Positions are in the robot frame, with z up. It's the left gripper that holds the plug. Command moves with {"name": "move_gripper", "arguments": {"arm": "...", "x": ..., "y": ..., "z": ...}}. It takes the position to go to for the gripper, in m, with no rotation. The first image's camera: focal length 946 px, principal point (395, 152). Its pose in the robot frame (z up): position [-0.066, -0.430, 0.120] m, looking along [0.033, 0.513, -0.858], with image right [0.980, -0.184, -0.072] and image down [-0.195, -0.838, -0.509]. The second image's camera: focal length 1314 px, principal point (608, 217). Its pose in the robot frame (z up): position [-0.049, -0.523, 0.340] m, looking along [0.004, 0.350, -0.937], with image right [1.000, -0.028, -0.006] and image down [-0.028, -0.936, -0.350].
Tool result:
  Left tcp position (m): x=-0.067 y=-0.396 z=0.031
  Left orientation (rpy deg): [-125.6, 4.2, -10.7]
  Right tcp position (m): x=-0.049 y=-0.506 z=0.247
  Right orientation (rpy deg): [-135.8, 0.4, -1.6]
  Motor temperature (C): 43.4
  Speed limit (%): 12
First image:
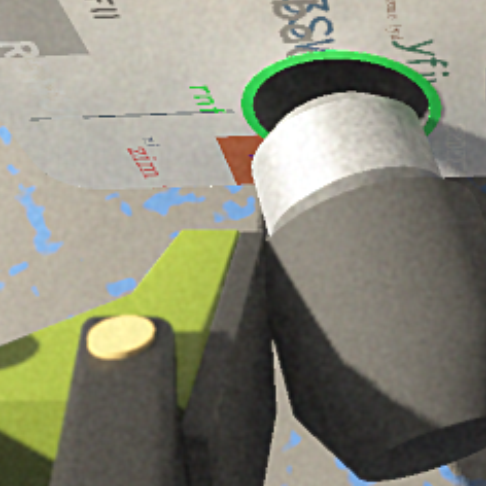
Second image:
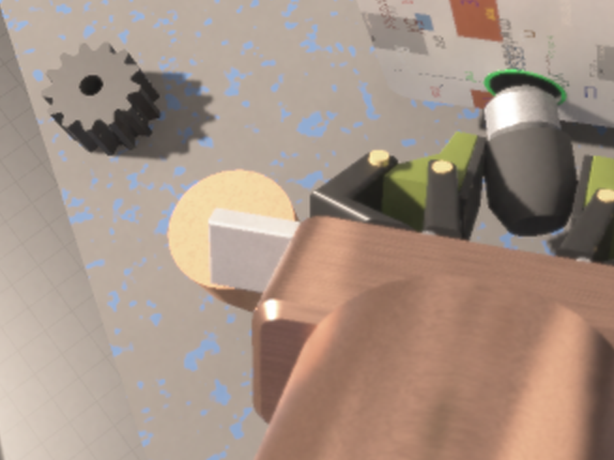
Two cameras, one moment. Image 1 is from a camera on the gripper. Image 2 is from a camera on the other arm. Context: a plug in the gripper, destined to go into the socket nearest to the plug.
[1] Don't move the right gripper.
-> {"name": "move_gripper", "arguments": {"arm": "right", "x": -0.049, "y": -0.506, "z": 0.247}}
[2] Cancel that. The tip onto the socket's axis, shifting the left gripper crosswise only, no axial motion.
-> {"name": "move_gripper", "arguments": {"arm": "left", "x": -0.066, "y": -0.396, "z": 0.031}}
